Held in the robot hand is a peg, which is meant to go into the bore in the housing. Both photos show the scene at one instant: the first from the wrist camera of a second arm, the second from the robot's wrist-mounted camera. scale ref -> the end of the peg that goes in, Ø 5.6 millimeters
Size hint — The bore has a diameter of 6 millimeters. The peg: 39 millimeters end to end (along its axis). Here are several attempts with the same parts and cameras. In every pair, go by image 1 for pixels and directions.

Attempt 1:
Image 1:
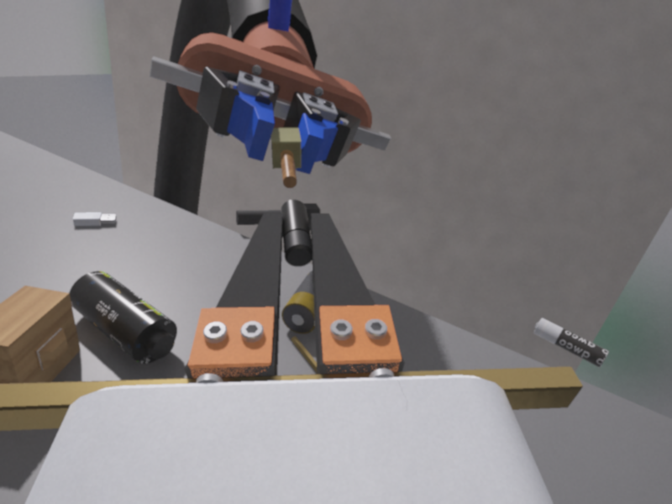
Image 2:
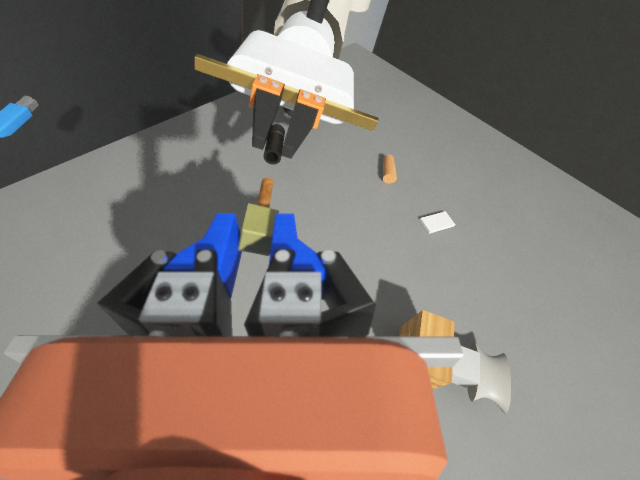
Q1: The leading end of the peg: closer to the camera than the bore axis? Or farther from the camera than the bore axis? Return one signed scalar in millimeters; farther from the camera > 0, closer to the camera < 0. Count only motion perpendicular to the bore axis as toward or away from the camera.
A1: 0.0
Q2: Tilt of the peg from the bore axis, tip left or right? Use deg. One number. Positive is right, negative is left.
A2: 0
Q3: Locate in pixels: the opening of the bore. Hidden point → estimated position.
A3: (293, 210)
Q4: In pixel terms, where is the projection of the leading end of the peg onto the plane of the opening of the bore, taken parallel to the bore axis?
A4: (293, 210)

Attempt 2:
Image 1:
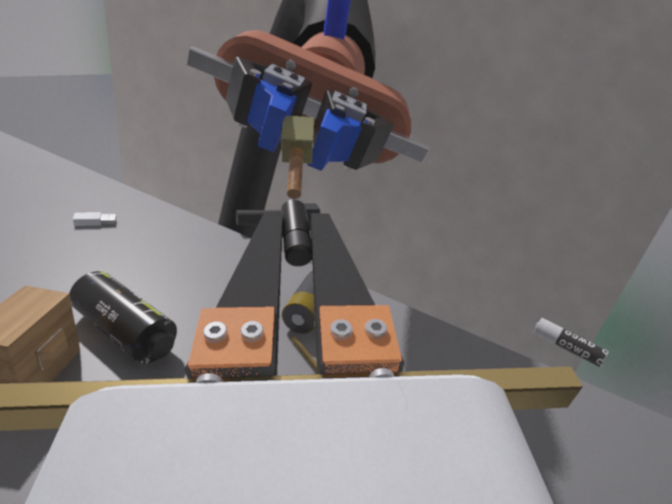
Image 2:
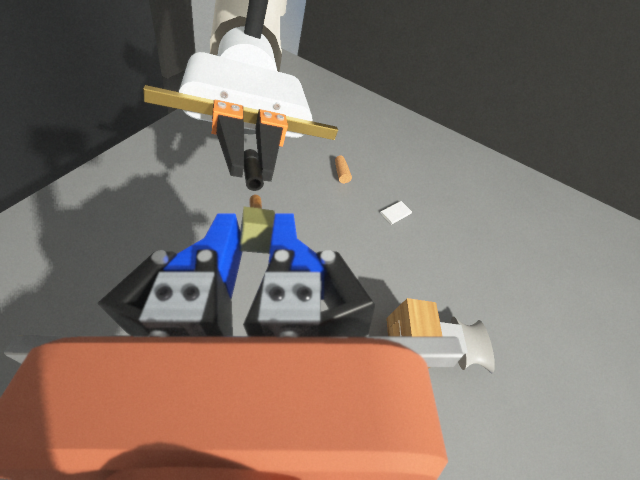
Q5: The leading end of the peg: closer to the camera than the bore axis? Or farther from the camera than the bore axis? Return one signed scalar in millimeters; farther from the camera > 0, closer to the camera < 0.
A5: 0.6
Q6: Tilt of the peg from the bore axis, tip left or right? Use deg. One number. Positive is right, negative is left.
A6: -8
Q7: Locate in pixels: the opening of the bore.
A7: (293, 210)
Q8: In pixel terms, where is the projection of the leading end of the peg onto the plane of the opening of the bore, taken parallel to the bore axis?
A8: (296, 211)
